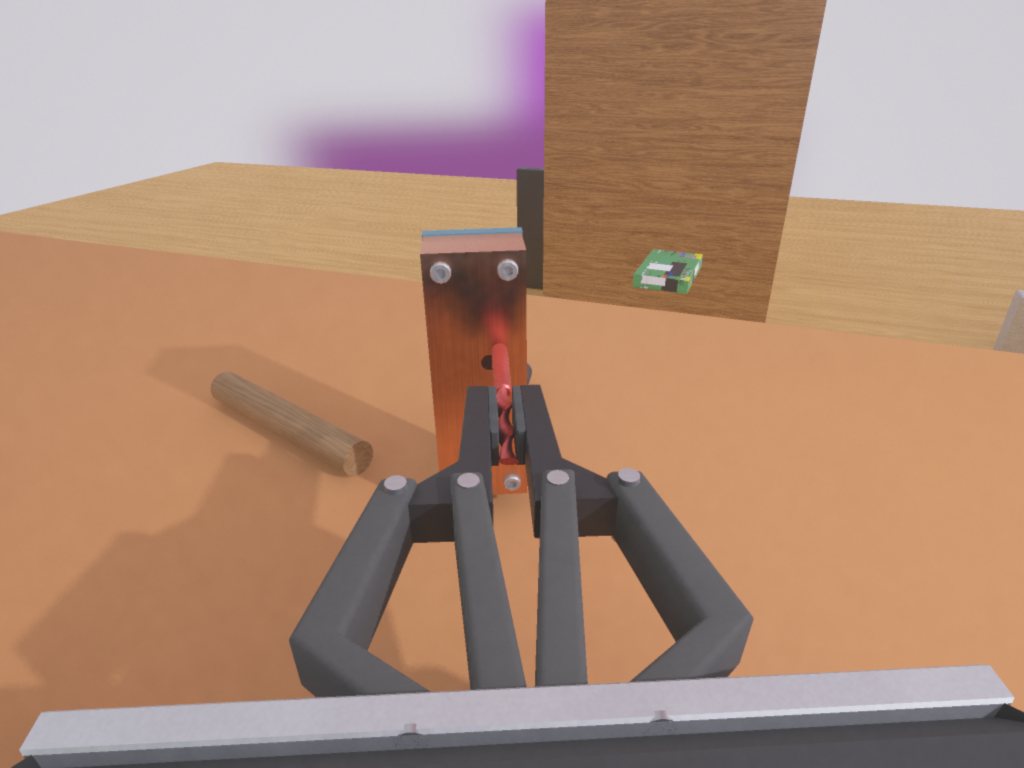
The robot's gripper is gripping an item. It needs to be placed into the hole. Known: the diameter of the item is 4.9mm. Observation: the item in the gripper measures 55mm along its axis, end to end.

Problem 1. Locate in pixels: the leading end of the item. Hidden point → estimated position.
(499, 349)
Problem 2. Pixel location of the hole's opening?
(489, 362)
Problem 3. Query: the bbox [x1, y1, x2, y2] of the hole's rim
[480, 354, 497, 369]
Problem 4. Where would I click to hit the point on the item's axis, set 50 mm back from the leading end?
(507, 449)
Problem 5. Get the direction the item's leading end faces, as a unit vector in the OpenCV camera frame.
[-0.06, -0.53, 0.85]
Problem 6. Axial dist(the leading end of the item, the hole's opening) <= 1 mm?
yes
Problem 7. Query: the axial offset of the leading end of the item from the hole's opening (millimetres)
0.3 mm
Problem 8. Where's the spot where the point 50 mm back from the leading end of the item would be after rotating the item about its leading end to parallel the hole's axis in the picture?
(510, 440)
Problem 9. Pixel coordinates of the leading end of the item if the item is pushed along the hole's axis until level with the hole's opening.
(499, 349)
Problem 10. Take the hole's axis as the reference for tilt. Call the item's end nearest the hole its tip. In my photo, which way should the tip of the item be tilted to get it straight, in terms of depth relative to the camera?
Away from the camera
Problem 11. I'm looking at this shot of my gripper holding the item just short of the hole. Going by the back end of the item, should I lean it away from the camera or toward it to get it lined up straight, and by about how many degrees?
Toward the camera, 3.0°
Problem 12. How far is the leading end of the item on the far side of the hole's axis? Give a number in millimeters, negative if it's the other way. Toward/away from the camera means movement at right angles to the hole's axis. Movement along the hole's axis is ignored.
-4.3
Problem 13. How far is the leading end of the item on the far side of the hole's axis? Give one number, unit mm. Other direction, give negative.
-4.3
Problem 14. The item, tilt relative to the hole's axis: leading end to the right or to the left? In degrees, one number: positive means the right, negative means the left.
0.9
